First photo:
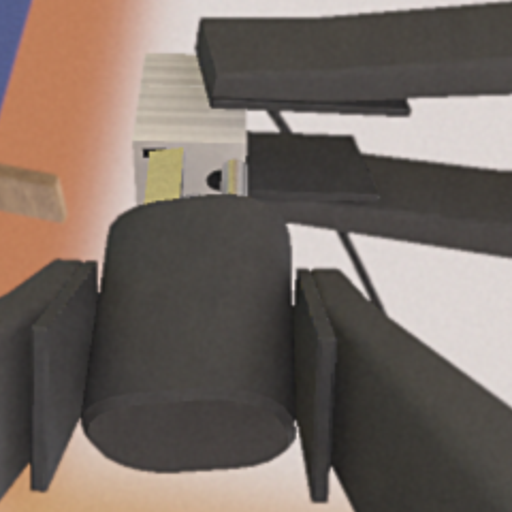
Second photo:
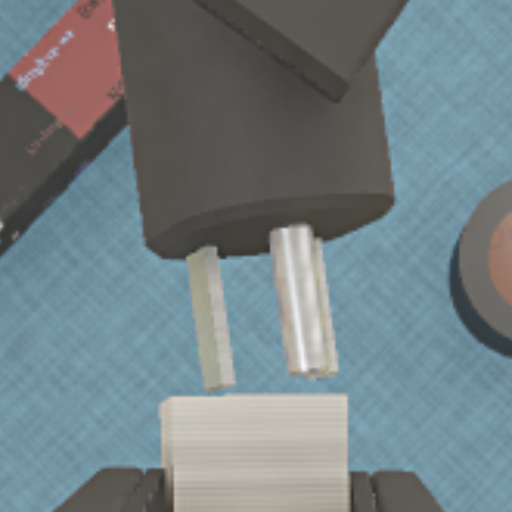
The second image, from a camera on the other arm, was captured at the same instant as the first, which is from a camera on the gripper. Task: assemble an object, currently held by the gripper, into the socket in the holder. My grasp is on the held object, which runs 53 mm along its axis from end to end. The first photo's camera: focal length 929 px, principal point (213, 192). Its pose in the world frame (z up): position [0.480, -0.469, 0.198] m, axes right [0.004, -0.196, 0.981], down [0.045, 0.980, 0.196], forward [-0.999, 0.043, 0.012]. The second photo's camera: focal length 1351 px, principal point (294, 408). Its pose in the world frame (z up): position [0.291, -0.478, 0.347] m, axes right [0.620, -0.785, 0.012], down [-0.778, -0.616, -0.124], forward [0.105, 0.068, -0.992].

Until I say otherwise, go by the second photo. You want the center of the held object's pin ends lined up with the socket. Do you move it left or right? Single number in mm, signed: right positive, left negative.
-4.6
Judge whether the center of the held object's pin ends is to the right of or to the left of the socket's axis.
Right
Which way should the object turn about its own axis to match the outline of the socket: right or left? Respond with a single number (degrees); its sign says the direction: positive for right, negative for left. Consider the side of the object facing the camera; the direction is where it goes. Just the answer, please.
-14
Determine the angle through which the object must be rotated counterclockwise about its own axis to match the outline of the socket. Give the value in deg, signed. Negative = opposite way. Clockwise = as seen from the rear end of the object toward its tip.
-14
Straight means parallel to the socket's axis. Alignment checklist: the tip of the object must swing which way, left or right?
left
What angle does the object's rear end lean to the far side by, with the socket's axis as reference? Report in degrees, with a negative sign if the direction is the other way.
-1
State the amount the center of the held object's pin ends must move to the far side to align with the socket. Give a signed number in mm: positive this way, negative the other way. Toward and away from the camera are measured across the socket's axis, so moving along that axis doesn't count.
2.1
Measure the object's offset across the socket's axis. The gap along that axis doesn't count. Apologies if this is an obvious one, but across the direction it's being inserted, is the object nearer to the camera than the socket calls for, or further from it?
nearer
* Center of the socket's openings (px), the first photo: (189, 179)
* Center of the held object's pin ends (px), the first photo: (203, 170)
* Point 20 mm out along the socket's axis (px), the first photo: (184, 256)
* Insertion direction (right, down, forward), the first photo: [0.03, -0.67, 0.74]
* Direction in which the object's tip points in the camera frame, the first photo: [0.04, -0.75, 0.66]
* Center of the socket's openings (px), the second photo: (248, 399)
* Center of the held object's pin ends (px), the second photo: (288, 379)
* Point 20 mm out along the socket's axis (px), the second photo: (244, 221)
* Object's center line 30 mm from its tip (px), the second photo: (252, 111)
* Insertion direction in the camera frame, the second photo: [0.02, 1.00, -0.03]
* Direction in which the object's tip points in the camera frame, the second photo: [0.14, 0.99, -0.02]
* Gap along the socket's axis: 2.0 mm
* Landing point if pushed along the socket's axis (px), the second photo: (289, 397)
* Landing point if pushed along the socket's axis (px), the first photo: (204, 163)
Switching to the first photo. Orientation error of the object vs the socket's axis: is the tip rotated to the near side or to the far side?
Near side
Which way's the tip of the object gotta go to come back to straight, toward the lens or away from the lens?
Away
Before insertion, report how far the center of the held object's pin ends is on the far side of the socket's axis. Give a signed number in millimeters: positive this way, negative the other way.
-4.4
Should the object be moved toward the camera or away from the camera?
away from the camera
